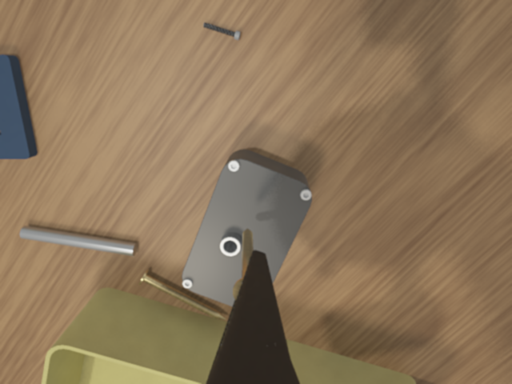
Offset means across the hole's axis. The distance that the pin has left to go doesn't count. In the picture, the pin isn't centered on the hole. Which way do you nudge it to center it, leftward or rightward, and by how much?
Leftward, 7.3 mm
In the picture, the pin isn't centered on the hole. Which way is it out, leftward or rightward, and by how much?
Rightward, 7.3 mm
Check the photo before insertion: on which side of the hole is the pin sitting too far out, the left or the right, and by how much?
The right, 7.3 mm
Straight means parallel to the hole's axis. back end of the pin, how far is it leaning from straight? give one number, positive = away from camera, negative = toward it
-4°
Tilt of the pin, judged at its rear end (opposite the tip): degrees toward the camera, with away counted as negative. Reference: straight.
4°
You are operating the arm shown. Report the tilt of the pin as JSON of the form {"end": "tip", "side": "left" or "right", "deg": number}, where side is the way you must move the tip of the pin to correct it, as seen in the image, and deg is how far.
{"end": "tip", "side": "right", "deg": 4}
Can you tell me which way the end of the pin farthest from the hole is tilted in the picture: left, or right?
Right
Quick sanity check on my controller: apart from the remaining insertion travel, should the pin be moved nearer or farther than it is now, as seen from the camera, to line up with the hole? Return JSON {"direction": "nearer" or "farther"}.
{"direction": "farther"}
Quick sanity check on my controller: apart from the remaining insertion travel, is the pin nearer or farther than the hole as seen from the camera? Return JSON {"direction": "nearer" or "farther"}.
{"direction": "nearer"}
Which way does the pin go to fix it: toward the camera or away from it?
Away from the camera, 17.5 mm.
